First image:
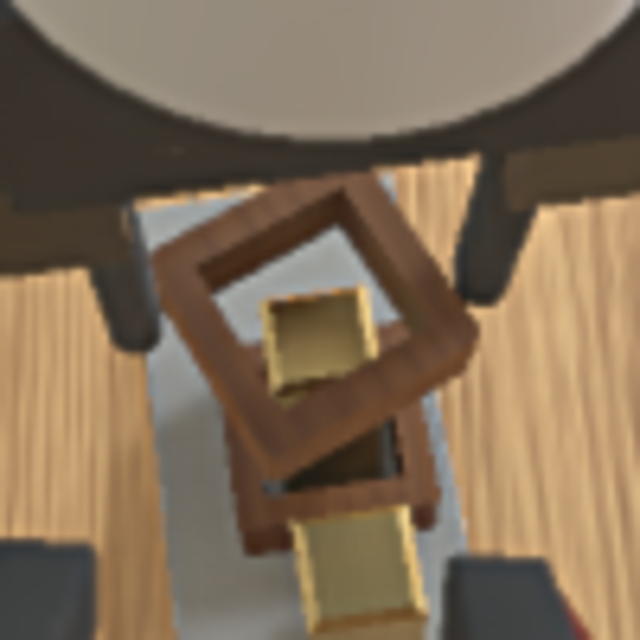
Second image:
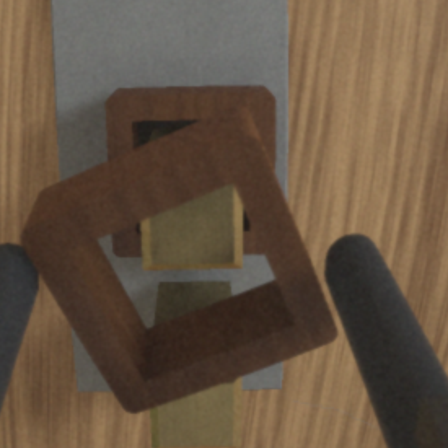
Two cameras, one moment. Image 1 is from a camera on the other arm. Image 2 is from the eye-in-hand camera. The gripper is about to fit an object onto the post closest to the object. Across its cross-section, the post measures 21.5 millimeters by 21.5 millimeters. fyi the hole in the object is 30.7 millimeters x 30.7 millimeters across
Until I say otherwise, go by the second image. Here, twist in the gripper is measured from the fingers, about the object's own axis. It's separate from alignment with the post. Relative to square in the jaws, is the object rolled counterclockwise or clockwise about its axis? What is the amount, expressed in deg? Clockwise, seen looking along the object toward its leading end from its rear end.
counterclockwise, 23°
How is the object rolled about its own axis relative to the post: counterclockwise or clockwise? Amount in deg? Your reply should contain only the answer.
counterclockwise, 23°
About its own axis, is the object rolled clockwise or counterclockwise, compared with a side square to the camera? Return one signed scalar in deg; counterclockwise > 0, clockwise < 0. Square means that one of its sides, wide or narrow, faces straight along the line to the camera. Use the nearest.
22
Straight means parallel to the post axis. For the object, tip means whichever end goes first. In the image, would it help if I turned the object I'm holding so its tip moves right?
Yes
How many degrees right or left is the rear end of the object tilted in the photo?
2° right.
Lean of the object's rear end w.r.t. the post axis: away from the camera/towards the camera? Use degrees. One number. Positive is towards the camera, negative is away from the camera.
-8
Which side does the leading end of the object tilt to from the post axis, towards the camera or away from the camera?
towards
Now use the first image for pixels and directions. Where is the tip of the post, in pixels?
(319, 335)
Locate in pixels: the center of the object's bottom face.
(311, 330)
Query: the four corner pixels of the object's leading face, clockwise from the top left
(151, 292), (350, 183), (473, 368), (270, 487)
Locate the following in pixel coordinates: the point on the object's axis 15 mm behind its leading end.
(312, 301)
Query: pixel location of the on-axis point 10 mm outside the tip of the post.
(318, 311)
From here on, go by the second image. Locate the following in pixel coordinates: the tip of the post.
(192, 224)
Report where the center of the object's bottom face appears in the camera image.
(183, 243)
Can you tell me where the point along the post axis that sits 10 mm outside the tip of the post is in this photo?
(191, 240)
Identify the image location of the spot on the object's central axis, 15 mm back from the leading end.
(185, 281)
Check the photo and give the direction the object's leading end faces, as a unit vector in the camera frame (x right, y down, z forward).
[-0.02, -0.38, 0.92]
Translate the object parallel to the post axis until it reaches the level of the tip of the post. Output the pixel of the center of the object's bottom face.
(184, 233)
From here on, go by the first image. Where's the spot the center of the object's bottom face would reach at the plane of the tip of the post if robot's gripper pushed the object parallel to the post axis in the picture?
(312, 345)
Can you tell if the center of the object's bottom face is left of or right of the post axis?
left
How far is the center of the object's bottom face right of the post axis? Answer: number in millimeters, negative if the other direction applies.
-1.5
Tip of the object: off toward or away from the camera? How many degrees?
Away, 8°
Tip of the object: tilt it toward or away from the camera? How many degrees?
Toward, 8°
